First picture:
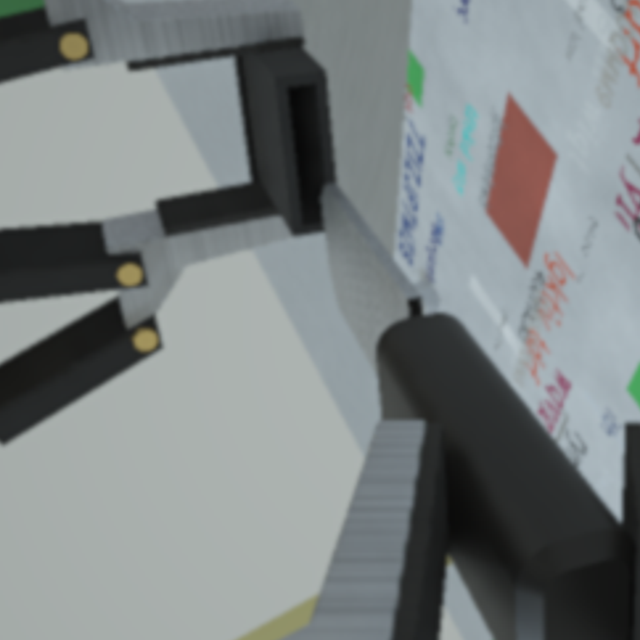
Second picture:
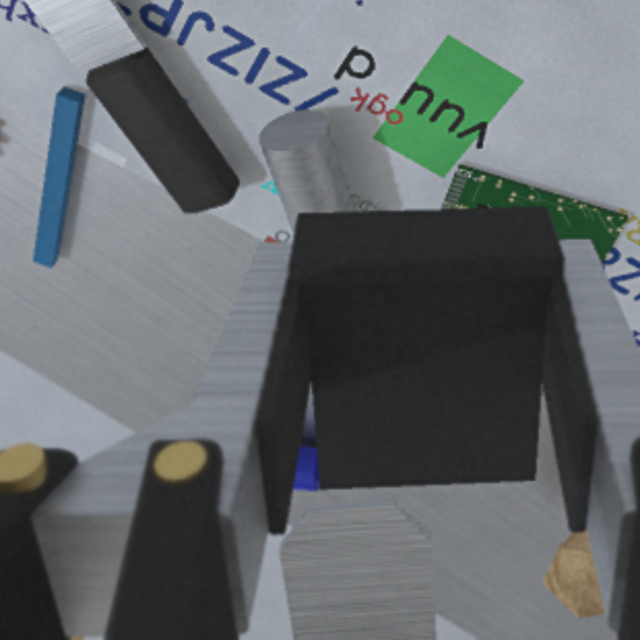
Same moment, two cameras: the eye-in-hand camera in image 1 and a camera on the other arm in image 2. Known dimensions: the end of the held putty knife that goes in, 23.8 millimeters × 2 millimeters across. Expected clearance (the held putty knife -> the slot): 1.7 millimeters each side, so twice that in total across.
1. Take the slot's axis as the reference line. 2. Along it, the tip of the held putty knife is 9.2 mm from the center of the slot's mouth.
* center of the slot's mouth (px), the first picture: [309, 156]
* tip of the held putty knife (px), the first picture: [327, 232]
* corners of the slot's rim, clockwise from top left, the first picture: [286, 86], [316, 83], [330, 221], [302, 226]
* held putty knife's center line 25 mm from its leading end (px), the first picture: [360, 282]
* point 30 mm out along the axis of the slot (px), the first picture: [350, 213]
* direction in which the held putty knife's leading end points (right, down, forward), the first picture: [-0.36, -0.40, 0.85]
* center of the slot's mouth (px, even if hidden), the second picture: [427, 459]
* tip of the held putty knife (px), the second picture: [351, 506]
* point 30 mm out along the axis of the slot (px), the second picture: [428, 594]
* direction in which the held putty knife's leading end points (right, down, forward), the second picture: [-0.04, -0.91, -0.41]
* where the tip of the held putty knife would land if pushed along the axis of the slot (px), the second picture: [348, 462]
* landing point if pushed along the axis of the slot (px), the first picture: [316, 214]

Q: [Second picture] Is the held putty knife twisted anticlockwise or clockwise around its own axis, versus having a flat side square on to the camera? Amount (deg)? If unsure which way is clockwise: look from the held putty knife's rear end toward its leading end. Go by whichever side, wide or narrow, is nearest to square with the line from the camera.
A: 7 deg anticlockwise

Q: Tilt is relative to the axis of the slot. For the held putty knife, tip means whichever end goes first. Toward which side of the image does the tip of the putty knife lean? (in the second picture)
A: Left

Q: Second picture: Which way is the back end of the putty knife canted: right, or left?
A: It's canted right.

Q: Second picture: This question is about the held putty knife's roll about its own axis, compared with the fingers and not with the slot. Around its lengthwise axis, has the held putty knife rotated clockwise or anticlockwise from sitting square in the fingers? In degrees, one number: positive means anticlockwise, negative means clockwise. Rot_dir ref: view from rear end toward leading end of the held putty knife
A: +1

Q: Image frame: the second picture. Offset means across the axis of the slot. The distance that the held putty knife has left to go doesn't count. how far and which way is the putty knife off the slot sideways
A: 11.7 mm left

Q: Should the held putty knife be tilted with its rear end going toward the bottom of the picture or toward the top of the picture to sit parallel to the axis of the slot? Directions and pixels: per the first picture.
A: down
